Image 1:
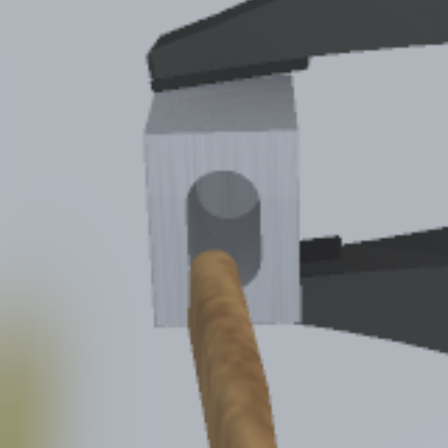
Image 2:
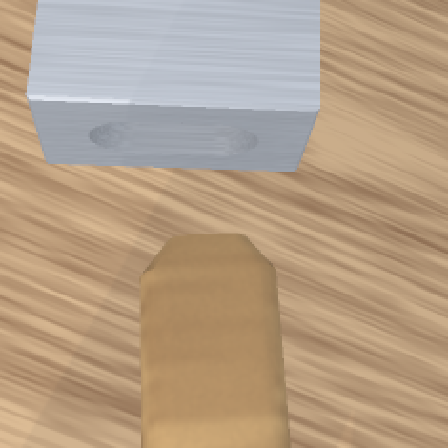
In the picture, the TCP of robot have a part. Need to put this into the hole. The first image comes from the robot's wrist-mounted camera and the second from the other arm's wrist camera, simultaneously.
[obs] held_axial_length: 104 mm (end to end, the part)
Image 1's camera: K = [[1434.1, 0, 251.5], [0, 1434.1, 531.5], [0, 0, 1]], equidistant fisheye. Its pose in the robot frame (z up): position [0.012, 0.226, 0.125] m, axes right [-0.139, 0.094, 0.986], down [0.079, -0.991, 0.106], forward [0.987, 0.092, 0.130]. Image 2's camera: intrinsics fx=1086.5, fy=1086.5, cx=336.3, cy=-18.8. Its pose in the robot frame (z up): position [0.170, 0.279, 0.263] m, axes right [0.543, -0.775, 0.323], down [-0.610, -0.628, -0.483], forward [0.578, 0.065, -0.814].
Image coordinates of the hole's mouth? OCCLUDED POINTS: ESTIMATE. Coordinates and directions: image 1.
x=224, y=231

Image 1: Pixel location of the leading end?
x=209, y=286

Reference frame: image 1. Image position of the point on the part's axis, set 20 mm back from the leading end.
x=223, y=351

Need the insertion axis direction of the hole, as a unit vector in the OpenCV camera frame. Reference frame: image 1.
[0.00, -0.52, 0.85]

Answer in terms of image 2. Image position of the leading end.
x=207, y=240

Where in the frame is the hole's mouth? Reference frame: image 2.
x=174, y=139

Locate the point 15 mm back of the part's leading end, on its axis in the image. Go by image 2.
x=213, y=375

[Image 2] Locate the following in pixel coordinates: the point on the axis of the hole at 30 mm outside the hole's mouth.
x=157, y=413

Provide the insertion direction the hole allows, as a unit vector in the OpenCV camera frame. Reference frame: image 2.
[-0.01, -0.89, 0.46]

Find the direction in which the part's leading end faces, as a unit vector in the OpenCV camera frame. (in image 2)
[-0.11, -0.83, 0.54]

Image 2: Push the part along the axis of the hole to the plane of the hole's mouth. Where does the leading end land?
x=211, y=146

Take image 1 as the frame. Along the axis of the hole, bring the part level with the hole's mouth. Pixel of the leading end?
x=211, y=259

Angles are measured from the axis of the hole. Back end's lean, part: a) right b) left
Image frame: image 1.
a

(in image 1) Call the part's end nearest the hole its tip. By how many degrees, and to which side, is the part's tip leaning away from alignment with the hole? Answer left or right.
7 degrees, left

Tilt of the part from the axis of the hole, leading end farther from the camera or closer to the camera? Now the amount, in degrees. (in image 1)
4 deg closer

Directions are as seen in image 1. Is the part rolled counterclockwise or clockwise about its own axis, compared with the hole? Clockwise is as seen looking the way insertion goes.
clockwise

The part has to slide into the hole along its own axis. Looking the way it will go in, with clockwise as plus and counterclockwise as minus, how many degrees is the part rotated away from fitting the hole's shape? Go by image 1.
+4°

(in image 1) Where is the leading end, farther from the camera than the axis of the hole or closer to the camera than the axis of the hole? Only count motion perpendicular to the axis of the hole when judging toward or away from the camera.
farther

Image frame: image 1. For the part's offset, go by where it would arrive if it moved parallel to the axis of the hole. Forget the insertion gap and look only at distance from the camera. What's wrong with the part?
Too far from the camera.

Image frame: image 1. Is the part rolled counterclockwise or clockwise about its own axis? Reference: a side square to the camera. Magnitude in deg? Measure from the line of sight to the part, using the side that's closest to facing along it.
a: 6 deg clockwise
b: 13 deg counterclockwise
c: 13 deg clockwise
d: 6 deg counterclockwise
c

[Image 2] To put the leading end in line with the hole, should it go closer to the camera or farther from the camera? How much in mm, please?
2.1 mm closer

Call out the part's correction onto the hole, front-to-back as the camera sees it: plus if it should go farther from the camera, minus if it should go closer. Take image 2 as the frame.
-2.1 mm
